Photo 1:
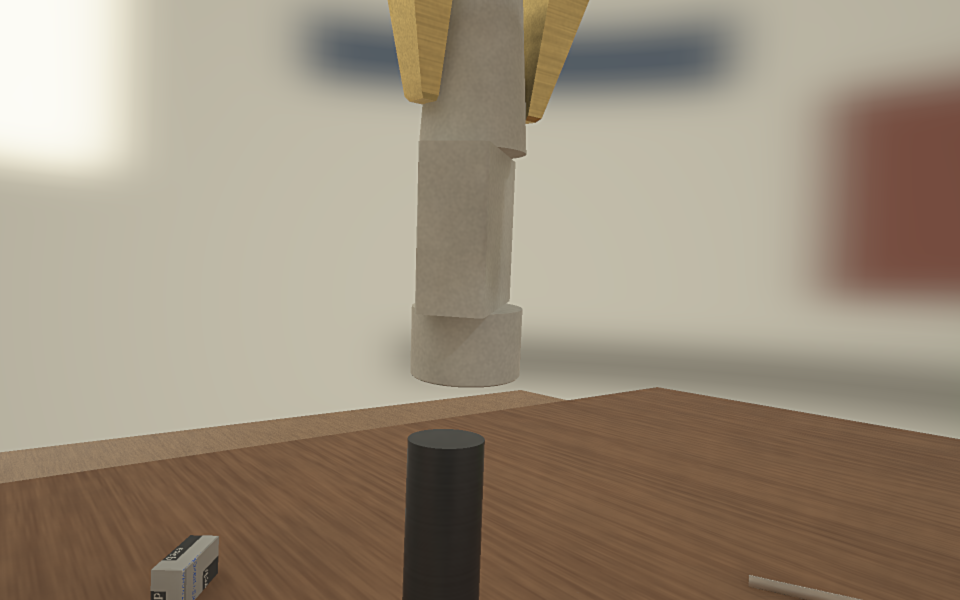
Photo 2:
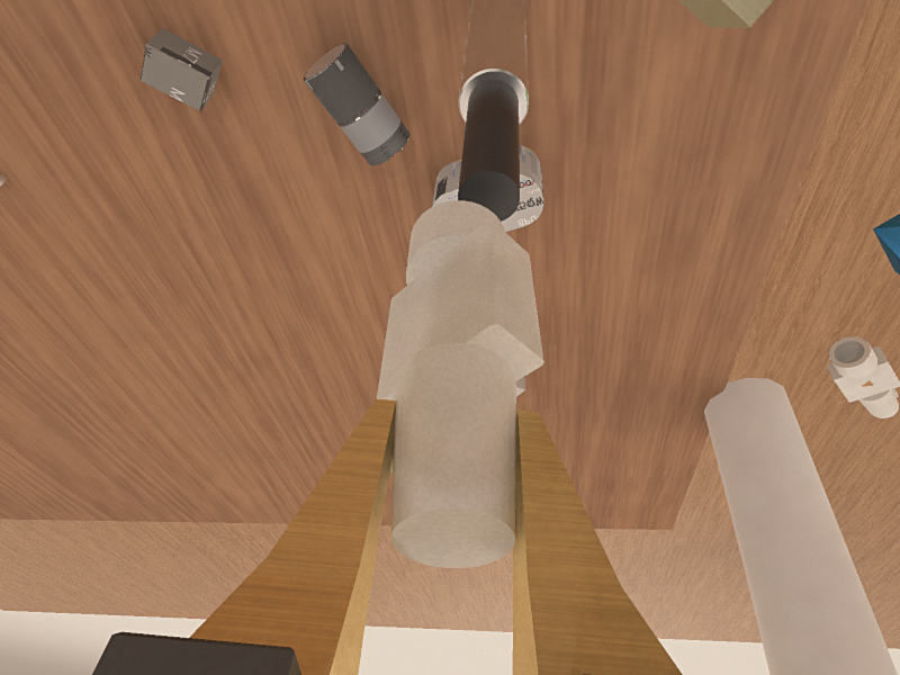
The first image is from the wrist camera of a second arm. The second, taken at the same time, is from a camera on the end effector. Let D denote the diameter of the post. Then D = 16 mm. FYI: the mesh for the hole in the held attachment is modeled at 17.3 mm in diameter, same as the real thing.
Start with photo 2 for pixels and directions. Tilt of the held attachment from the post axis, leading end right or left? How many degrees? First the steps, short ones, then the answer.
Leading end at [458, 242]
50 mm back along its center line: [455, 395]
If it were straight, that would be at [441, 407]
The difference has a component of 13.2 px right
At about 5.28 px/mm, that's 13.2 / 5.28 = 2.5 mm
Its tail end leans asin(2.5 / 50) = 3° that way, so its leading end points left
So: left, 3°
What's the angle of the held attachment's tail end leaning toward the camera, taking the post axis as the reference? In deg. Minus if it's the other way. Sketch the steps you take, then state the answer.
If it were straight, the held attachment would be seen about 39° from end-on
It's seen about 34° from end-on
Its tail end leans 39 - 34 = 5° toward the camera, so its leading end points away from the camera
So: 5
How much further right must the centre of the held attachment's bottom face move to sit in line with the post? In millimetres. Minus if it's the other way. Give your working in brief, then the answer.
Leading end at [458, 242], post at [488, 198]
Gap along the axis ≈ 12.5 mm
Pushed straight on, it lands at [461, 212]
Its miss has a component of 26.0 px left
Scale that way ≈ 3.83 px/mm
Offset = 26.0 / 3.83 = 6.8 mm
So: 6.8
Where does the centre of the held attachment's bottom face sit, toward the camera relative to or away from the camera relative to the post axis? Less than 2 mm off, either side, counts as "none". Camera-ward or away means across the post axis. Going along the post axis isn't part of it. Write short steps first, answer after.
Photo 2: leading end at [458, 242], post at [488, 198]
Photo 1: leading end at [465, 373], post at [446, 438]
Let g be the gap along the axis, d the offset away from photo 2's camera, and s the offset to the right in photo 2
s ≈ -6.8 mm
In photo 2 it looks 10.9 mm out along the axis: 0.57 g + 0.82 d + 0.03 s = 10.9
In photo 1 it looks 14.0 mm out along the axis: 0.97 g + 0.22 d - 0.12 s = 14.0
Solving: g = 12.5 mm, d = 4.9 mm
So: away
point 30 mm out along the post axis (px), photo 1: [451, 293]
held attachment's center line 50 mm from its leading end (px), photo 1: [472, 141]
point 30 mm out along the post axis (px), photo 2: [484, 277]
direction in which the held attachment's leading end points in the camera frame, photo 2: [0.02, -0.69, 0.72]
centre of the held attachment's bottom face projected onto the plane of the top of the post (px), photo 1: [463, 429]
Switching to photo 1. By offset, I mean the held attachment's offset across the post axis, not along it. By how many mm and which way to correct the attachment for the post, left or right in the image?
3.5 mm left
